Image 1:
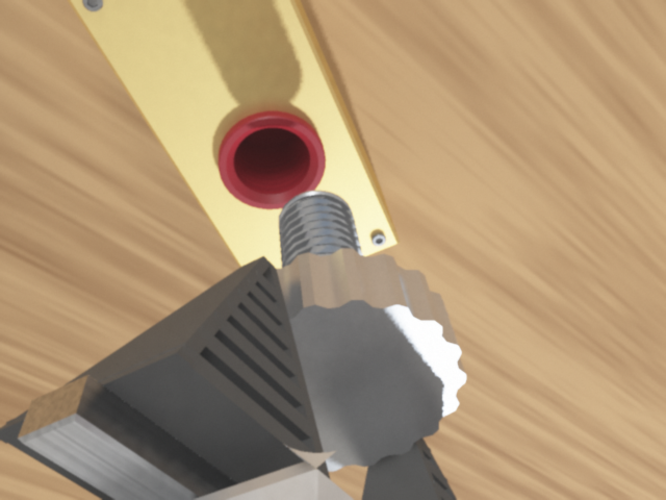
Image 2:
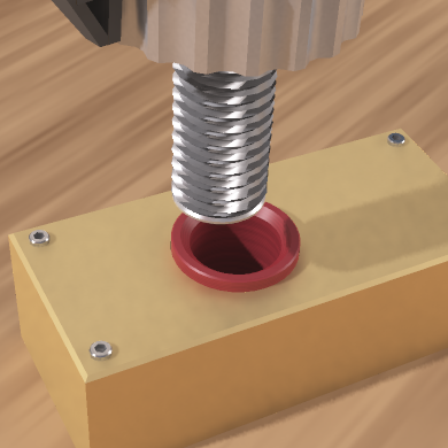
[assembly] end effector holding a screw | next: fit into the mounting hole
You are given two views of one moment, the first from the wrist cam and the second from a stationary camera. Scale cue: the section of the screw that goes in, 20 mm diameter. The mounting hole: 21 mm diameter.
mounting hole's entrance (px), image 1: (272, 165)
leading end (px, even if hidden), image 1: (316, 220)
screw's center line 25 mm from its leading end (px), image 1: (325, 283)
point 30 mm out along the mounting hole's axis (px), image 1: (281, 230)
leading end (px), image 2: (218, 196)
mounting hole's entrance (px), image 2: (236, 235)
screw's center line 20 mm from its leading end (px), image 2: (223, 114)
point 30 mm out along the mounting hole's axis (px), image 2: (243, 127)
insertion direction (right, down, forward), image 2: [-0.09, 0.72, 0.69]
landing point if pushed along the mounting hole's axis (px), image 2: (215, 265)
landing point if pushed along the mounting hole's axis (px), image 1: (307, 180)

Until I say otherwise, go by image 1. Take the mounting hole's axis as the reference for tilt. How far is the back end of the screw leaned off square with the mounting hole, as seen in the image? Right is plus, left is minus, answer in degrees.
-2°

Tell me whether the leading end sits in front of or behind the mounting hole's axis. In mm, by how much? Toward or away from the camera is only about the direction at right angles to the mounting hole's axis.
behind, 6 mm
